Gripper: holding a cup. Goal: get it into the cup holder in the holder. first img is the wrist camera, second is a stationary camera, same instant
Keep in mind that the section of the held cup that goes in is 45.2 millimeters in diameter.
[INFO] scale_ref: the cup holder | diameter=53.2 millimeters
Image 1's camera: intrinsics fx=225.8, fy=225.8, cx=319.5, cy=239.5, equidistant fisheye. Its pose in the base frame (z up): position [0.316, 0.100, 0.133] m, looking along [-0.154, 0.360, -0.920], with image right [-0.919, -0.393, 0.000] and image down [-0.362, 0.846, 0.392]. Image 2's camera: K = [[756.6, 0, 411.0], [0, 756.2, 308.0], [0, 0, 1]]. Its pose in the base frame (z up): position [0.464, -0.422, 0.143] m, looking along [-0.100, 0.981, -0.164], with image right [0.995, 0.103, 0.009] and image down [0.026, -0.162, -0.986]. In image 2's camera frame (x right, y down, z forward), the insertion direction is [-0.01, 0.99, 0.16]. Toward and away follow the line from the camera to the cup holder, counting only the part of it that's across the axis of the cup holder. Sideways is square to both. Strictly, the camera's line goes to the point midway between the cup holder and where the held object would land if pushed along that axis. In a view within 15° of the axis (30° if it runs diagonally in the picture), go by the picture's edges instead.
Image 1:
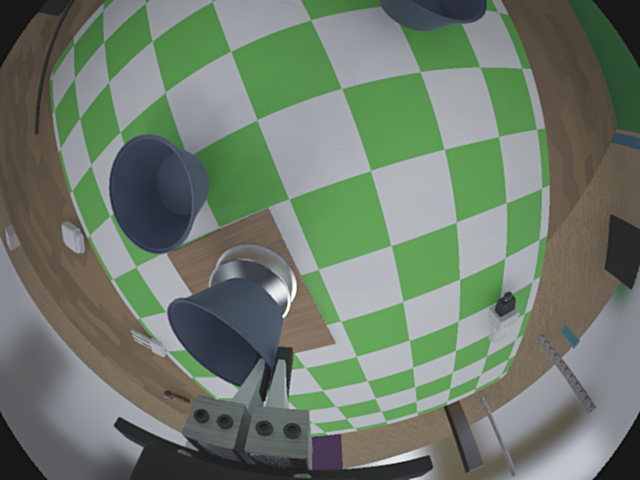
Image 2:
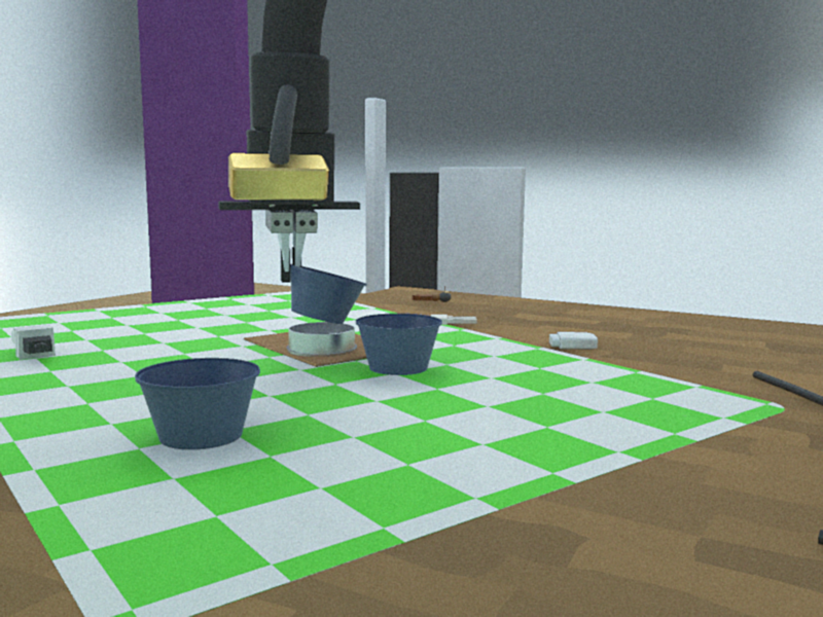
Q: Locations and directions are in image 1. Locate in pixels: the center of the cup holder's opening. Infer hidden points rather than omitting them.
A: [247, 297]
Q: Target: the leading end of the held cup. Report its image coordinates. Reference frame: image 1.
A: [249, 308]
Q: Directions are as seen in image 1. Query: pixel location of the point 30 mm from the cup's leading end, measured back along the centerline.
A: [223, 342]
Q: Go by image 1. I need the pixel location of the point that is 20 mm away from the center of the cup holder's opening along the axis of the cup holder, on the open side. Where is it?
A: [239, 317]
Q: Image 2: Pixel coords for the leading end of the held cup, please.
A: [317, 317]
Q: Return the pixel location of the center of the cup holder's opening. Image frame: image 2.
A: [321, 327]
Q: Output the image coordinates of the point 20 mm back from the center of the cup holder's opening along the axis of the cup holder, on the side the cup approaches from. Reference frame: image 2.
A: [321, 304]
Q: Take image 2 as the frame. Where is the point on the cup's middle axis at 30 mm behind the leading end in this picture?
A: [326, 282]
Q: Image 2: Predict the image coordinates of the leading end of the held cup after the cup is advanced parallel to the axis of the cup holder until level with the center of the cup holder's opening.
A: [317, 327]
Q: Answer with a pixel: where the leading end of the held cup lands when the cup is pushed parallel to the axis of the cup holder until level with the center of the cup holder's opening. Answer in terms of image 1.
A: [253, 299]
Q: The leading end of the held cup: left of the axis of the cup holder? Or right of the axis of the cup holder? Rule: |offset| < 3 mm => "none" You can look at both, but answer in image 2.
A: Left
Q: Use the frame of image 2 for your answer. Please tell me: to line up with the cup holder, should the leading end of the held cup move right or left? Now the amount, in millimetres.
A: Right, 3.7 mm
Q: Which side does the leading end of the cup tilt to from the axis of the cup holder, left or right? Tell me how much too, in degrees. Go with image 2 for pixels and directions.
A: Left, 15°
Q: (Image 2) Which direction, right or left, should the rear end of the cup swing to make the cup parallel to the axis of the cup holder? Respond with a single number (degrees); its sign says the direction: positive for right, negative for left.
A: -15
